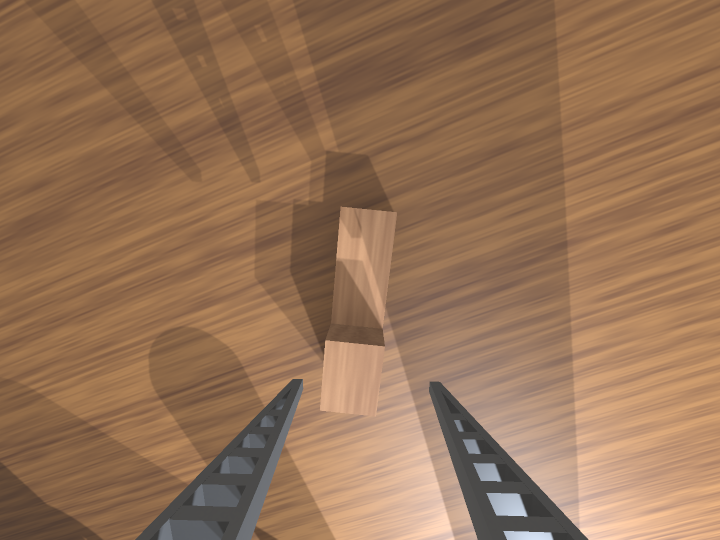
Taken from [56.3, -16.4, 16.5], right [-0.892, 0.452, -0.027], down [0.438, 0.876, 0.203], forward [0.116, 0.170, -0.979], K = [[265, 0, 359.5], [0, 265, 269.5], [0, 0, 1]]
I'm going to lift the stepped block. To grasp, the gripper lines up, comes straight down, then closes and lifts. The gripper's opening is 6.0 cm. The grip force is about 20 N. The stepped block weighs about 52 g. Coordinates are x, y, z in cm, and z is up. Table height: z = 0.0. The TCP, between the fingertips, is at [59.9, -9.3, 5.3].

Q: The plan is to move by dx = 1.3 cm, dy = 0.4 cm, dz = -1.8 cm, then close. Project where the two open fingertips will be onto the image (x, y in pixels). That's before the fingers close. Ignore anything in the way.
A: [294, 378] and [402, 381]

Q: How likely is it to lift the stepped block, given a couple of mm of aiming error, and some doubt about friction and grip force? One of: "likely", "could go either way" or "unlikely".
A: likely

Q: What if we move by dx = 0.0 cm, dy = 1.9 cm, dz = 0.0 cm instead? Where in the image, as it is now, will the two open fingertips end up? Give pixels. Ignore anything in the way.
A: [322, 415] and [445, 418]
